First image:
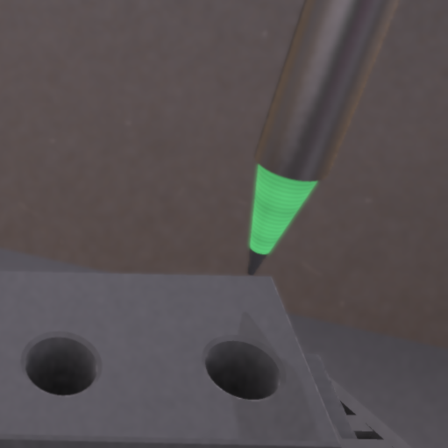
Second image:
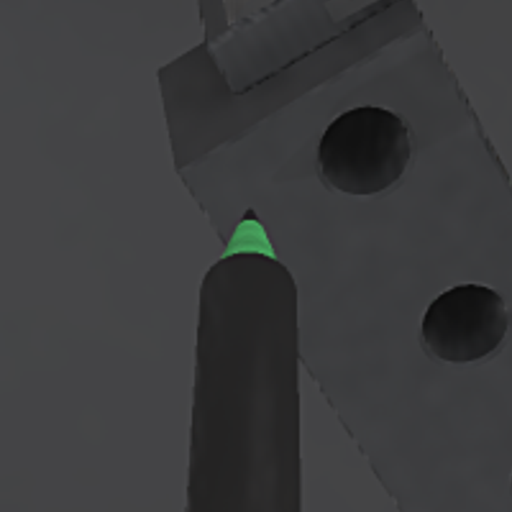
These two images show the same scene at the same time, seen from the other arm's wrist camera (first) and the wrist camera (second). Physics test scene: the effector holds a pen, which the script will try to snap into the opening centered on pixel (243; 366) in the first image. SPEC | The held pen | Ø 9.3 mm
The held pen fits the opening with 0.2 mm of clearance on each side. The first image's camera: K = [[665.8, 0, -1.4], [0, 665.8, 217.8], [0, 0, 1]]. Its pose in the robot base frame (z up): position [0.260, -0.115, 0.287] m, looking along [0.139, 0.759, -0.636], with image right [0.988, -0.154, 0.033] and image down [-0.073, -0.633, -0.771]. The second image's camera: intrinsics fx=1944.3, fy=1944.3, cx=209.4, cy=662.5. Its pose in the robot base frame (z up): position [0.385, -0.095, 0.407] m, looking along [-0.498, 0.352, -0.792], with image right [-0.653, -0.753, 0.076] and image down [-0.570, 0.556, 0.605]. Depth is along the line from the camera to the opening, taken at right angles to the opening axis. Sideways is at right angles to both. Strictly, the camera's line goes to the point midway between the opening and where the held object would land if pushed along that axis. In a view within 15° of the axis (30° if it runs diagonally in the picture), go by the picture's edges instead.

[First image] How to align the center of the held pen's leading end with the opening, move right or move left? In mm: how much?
right, 3.2 mm
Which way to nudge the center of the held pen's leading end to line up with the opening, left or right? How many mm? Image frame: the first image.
right, 3.2 mm
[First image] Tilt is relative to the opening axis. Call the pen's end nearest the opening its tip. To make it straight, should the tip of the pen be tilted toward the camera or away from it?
The tip should be tilted 7° away from the camera.
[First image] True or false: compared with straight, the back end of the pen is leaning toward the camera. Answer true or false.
false
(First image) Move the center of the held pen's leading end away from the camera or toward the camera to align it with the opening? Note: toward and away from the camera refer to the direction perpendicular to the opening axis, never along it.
toward
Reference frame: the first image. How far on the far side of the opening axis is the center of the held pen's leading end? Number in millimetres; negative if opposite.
12.8
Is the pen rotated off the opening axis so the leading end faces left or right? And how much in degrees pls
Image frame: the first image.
left, 1°
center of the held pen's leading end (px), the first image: (250, 273)
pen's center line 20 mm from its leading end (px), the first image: (295, 150)
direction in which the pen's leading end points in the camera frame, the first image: [-0.07, 0.83, 0.56]
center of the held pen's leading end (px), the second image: (250, 213)
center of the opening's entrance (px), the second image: (365, 153)
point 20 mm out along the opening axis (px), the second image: (398, 240)
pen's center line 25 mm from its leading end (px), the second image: (247, 330)
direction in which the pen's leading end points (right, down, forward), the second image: [0.03, -0.62, 0.78]
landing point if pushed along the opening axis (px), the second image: (244, 192)
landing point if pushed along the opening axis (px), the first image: (242, 296)
